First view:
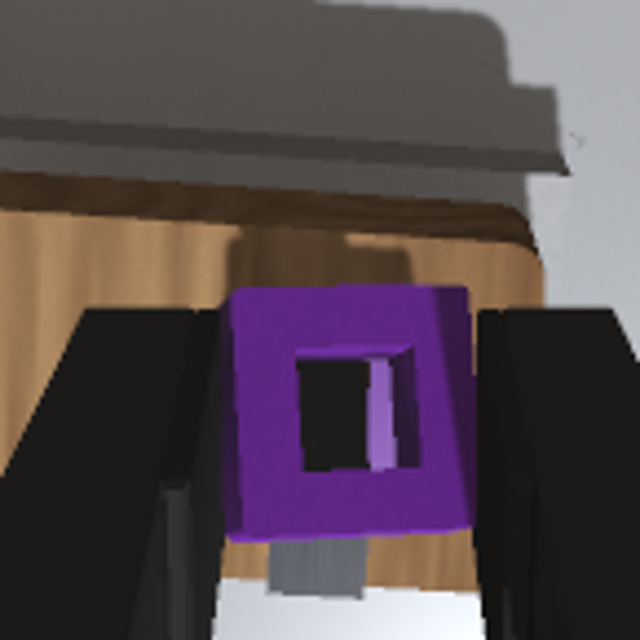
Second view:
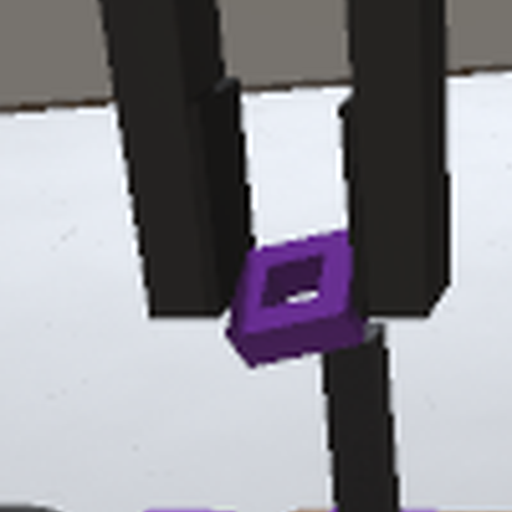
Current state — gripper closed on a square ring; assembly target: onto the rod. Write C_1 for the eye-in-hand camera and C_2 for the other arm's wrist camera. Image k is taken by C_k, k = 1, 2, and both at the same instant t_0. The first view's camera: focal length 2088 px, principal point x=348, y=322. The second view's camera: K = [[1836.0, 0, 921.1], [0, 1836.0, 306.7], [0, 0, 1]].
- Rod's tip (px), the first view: x=318, y=551
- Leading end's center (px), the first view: x=335, y=418
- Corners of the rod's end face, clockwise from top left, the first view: x=271, y=503, x=371, y=509, x=364, y=599, x=265, y=593
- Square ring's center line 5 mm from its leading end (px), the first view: x=353, y=410
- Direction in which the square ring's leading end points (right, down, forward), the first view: [-0.25, 0.16, 0.96]
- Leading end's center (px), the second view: x=314, y=312
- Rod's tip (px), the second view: x=352, y=330
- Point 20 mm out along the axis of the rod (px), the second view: x=341, y=201
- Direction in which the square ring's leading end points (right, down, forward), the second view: [0.21, 0.67, 0.72]
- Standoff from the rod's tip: 7.7 mm
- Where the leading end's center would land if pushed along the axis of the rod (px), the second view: x=318, y=364
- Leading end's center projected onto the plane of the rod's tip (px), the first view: x=336, y=382
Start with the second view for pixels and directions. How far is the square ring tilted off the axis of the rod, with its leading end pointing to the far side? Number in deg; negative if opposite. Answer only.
23
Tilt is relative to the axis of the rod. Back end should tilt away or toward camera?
away
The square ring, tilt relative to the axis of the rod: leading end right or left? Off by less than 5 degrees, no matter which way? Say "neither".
Right
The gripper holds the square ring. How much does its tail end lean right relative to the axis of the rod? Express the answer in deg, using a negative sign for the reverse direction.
-21
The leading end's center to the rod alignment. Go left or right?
Right
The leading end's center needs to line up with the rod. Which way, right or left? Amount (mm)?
Right, 5.1 mm
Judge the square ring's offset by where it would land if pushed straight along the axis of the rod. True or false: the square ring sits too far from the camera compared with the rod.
False
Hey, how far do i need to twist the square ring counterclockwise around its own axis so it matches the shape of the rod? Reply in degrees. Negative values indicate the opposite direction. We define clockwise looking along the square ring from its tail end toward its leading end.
-4
